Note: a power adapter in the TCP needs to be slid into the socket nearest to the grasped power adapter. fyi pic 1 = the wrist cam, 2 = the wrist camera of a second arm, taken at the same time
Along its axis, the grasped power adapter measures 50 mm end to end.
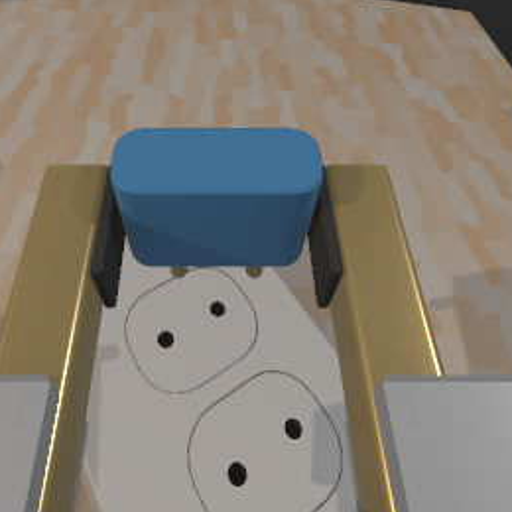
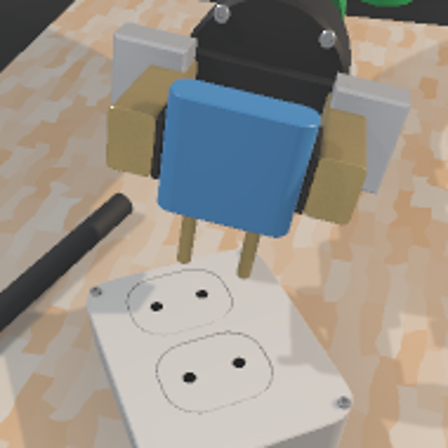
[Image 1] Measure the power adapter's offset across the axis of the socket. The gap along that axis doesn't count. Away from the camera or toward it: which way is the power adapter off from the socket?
toward
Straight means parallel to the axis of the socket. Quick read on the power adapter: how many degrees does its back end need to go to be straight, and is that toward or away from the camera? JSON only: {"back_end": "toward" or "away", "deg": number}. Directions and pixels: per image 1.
{"back_end": "away", "deg": 10}
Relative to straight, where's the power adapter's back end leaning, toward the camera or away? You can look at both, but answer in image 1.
It's leaning toward the camera.
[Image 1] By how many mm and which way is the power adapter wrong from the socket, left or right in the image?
3 mm right
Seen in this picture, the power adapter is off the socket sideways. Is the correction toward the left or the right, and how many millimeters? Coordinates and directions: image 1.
Toward the left, 3 mm
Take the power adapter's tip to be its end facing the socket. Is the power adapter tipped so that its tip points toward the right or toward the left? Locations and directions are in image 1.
Its tip points toward the right.
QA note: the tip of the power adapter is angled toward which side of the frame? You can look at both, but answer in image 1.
Right
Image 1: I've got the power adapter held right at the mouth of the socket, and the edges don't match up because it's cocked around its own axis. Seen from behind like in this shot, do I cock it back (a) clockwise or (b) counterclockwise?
b
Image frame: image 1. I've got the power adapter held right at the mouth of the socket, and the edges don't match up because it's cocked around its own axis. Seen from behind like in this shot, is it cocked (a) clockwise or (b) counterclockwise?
a
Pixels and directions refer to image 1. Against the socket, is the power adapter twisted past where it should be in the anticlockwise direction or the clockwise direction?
clockwise
